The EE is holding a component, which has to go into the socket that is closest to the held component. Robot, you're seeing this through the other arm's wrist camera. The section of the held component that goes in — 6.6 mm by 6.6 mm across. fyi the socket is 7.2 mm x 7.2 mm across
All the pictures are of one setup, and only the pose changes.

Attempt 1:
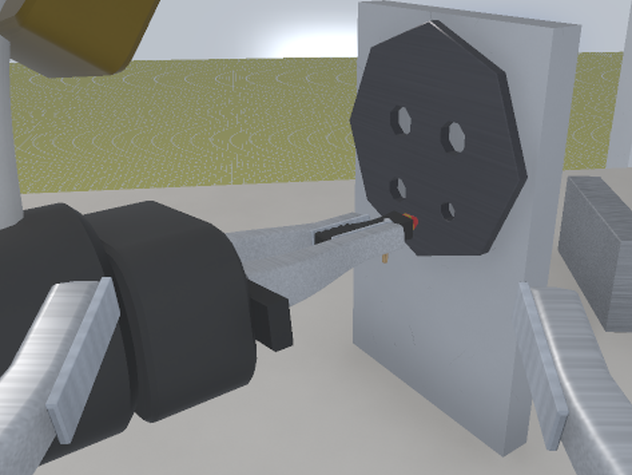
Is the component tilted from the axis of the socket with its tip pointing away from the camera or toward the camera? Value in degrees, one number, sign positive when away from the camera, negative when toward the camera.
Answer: 0
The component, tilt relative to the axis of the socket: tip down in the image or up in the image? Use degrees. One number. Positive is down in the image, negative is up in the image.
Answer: 0

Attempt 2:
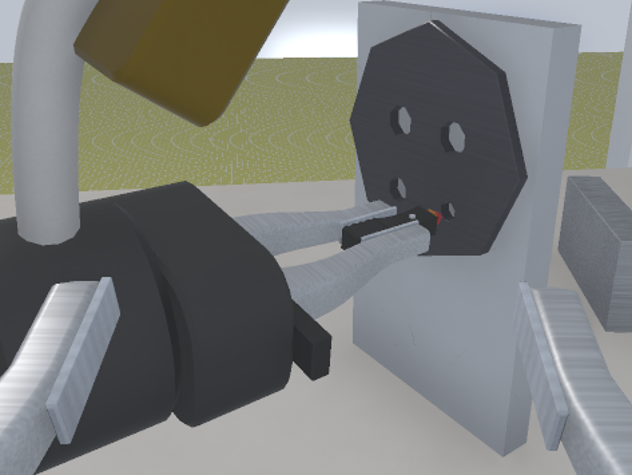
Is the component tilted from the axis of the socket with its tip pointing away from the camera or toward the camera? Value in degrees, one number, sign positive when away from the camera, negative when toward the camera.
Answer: 0
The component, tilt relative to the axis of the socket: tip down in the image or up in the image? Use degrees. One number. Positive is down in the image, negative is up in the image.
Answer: 0

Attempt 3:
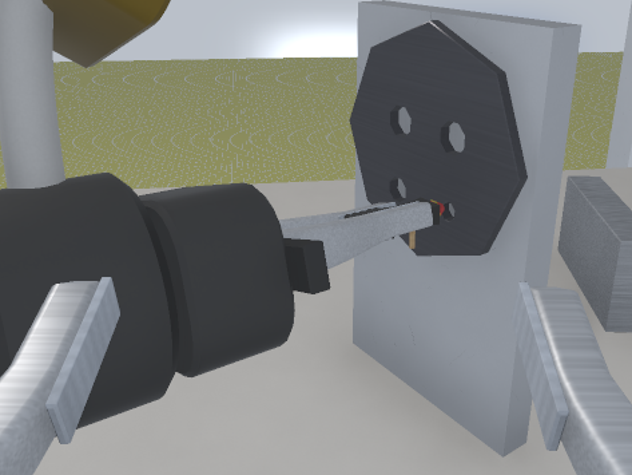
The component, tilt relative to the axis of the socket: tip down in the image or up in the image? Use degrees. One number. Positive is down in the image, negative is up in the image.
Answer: 2

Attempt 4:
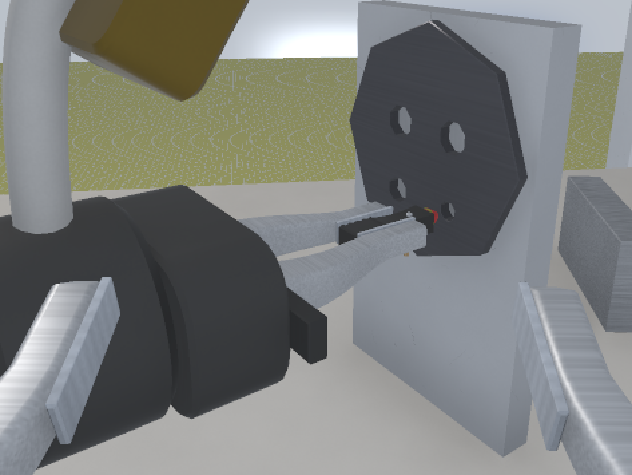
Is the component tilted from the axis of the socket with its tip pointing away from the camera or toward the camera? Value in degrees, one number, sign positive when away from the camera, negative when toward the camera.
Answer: 0
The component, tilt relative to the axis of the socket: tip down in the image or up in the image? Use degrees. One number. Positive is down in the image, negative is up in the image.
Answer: 0

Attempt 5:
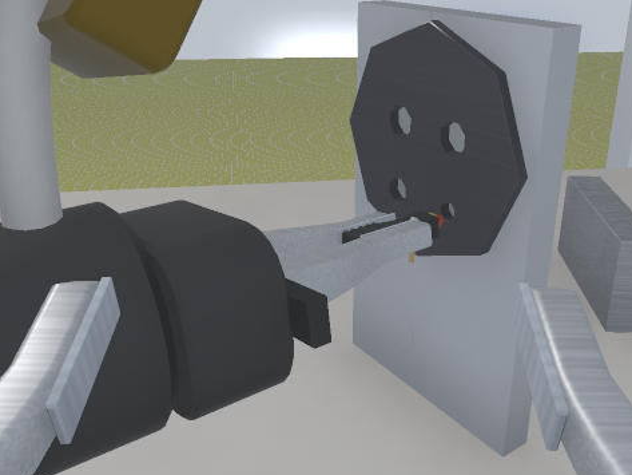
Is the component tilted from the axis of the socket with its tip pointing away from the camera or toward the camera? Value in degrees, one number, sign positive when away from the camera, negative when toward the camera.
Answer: 0
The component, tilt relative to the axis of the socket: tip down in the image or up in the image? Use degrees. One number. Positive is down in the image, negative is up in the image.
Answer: 0

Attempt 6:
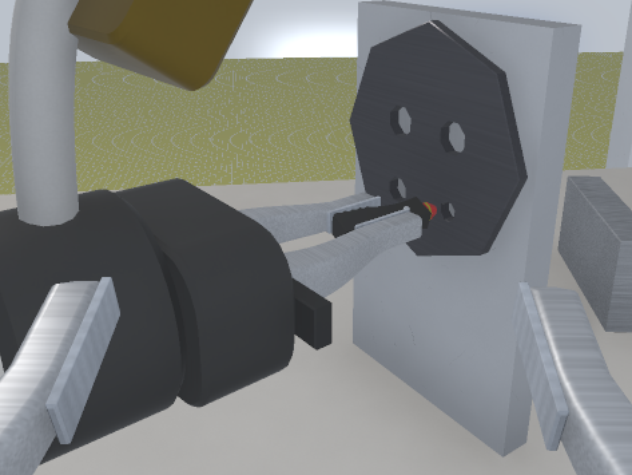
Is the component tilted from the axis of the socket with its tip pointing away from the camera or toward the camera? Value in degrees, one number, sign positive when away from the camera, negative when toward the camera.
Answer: -7
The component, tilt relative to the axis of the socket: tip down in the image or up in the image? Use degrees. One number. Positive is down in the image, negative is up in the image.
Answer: 3

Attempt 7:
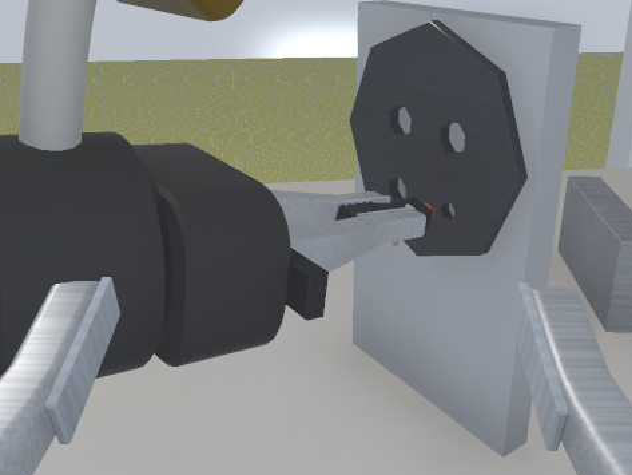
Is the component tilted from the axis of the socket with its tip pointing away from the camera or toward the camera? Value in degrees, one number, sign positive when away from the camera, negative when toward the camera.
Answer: 4
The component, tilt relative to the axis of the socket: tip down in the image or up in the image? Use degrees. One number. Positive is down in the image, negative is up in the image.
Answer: 7
